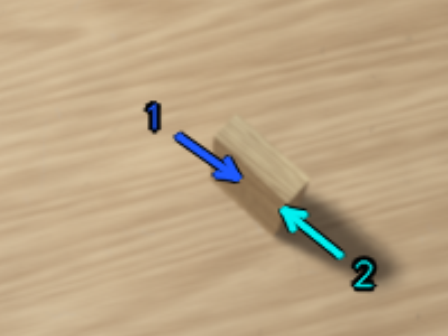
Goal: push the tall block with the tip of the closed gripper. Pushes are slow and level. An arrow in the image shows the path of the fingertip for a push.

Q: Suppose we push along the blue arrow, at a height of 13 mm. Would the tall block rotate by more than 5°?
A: No
